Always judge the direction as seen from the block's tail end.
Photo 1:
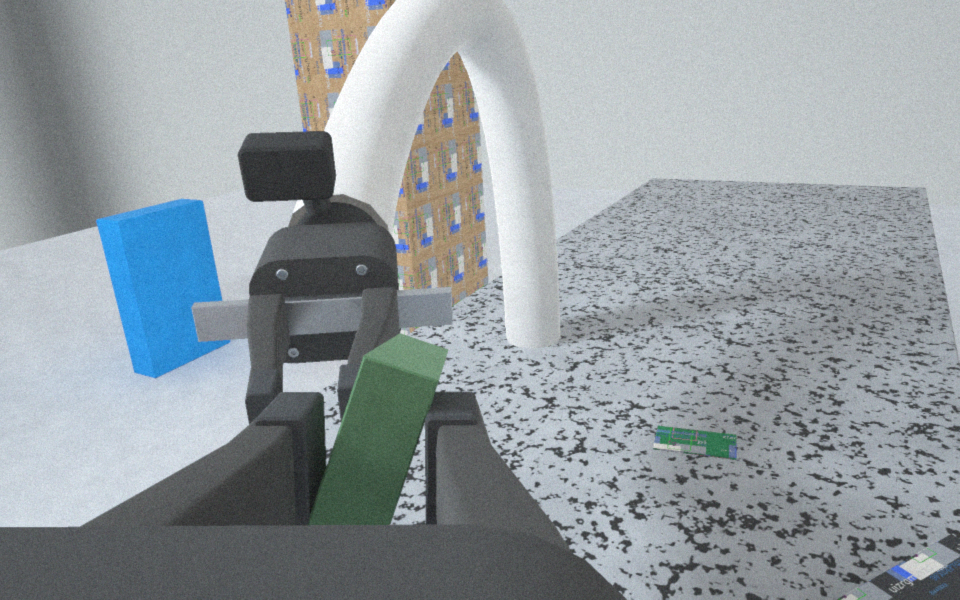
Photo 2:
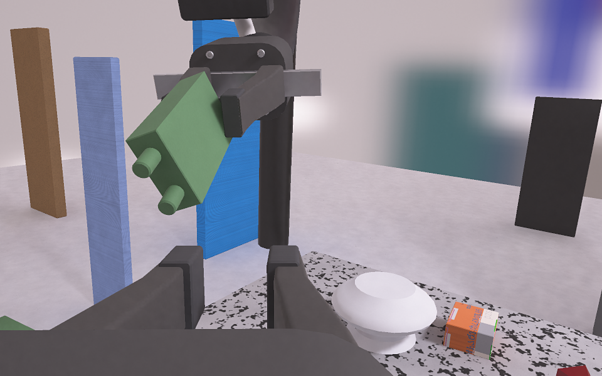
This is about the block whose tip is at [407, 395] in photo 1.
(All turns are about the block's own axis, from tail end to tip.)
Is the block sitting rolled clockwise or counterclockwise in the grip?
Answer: clockwise
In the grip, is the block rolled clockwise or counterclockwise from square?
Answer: clockwise
